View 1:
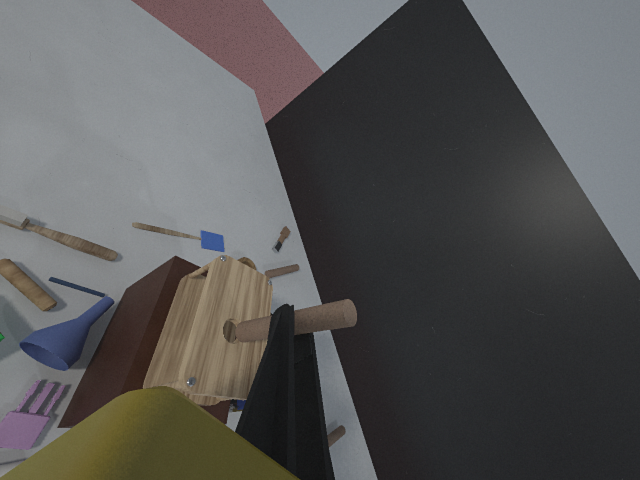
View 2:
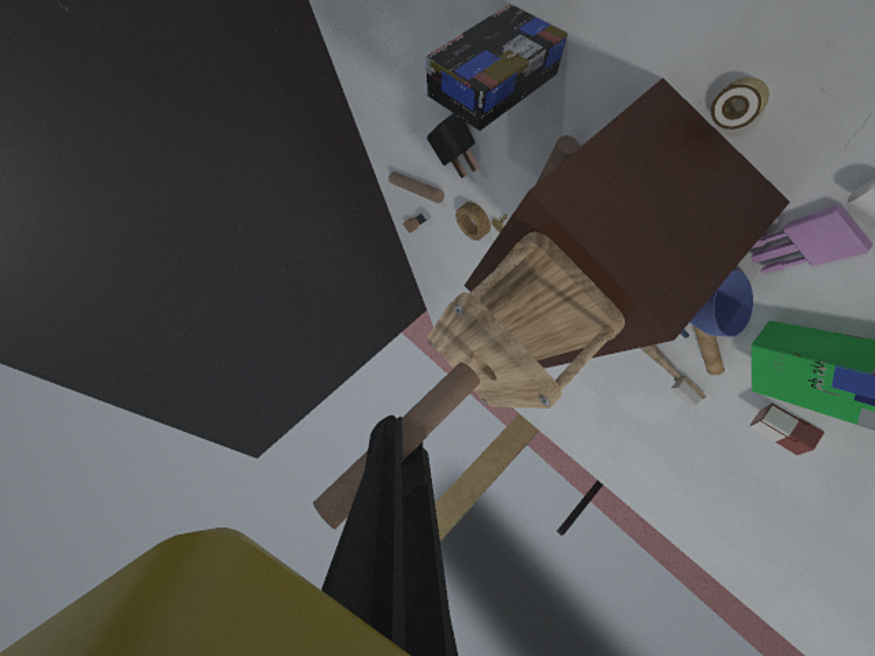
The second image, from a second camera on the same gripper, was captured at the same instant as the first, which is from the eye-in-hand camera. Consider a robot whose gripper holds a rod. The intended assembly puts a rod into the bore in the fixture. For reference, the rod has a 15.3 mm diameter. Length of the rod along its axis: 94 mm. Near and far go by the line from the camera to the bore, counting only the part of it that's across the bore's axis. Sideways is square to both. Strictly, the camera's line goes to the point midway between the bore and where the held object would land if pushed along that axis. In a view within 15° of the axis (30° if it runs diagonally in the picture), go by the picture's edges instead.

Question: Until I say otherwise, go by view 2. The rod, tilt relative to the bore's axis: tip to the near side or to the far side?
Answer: Far side
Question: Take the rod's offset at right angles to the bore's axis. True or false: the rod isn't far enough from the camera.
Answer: True
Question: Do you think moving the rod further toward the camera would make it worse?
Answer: Yes
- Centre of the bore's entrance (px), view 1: (233, 330)
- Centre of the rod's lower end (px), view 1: (243, 331)
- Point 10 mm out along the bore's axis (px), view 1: (242, 327)
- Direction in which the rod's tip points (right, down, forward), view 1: [-0.80, 0.30, 0.52]
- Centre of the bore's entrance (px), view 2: (483, 367)
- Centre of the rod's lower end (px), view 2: (469, 373)
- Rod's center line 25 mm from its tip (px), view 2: (436, 405)
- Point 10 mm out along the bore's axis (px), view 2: (470, 379)
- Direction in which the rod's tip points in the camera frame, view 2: [0.71, -0.62, 0.35]
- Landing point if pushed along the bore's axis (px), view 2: (480, 362)
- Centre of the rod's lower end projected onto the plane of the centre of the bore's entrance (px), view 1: (236, 334)
